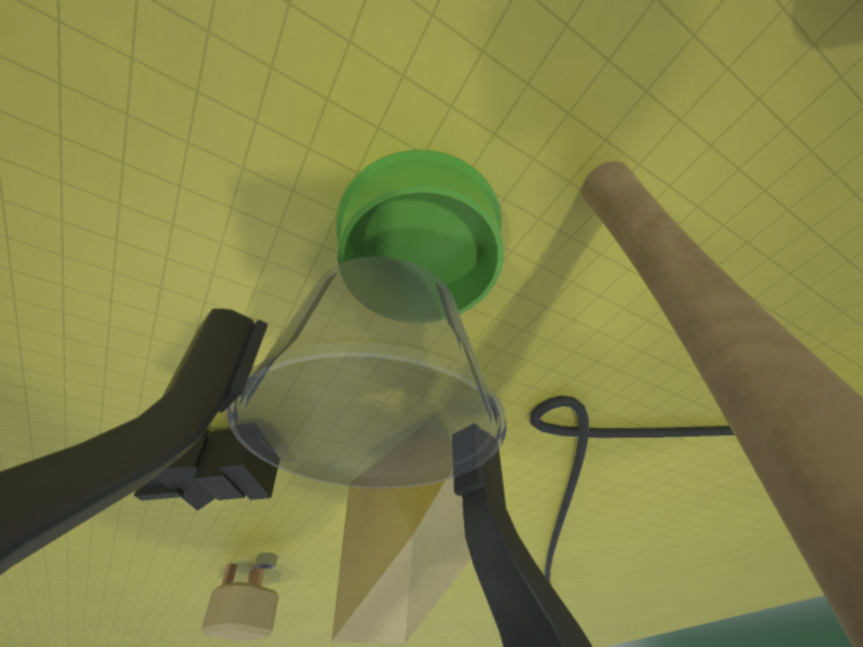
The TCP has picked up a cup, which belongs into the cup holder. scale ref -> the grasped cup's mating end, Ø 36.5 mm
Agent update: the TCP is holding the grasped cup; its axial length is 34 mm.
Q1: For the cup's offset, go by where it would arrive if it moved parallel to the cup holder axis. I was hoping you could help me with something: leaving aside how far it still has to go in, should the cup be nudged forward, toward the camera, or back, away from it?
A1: forward

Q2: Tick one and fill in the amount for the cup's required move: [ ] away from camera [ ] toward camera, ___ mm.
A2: Toward camera, 8.8 mm

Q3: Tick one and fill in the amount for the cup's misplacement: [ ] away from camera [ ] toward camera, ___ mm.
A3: Away from camera, 8.8 mm

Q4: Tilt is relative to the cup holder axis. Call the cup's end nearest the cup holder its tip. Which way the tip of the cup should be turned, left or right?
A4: It should be turned to the left.

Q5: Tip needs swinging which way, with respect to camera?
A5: Away from the camera.

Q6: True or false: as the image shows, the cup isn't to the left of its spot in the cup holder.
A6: False

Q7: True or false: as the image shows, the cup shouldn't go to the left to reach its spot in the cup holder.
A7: True
